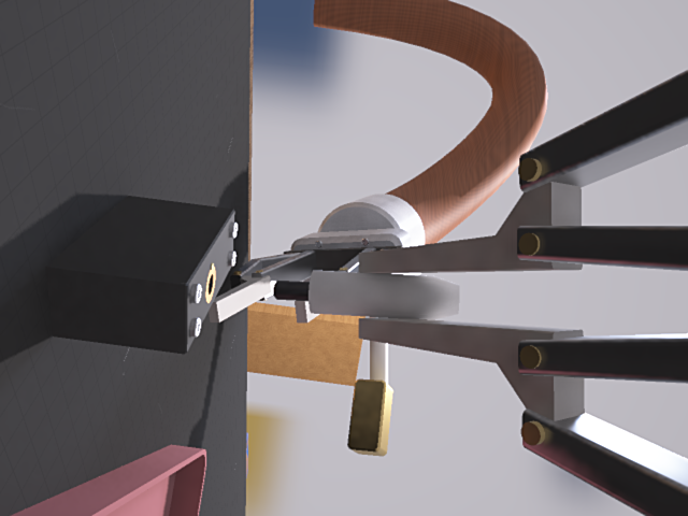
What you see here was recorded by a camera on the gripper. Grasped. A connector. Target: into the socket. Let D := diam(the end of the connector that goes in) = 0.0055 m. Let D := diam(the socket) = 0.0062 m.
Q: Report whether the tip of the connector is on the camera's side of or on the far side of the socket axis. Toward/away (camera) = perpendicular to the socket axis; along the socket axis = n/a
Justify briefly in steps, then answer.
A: Leading end at [274, 289], socket at [210, 284]
Gap along the axis ≈ 19.2 mm
Pushed straight in, it lands at [207, 281]
Its miss has a component of 3.3 px towards the camera
Scale that way ≈ 0.74 px/mm
Offset = 3.3 / 0.74 = 4.5 mm
=> camera's side

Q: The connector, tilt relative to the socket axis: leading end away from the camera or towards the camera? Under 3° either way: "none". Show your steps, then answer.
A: If it were straight, the connector would be seen about 84° from end-on
It's seen about 76° from end-on
Its back end leans 84 - 76 = 8° towards the camera, so its leading end points away from the camera
=> away
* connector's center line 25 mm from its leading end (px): [362, 294]
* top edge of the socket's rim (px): [212, 274]
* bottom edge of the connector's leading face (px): [274, 296]
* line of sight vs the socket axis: 78°
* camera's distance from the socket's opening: 18.1 cm
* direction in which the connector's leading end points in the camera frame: [-0.99, -0.04, 0.16]
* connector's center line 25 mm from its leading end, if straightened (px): [362, 301]
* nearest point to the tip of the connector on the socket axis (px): [275, 293]
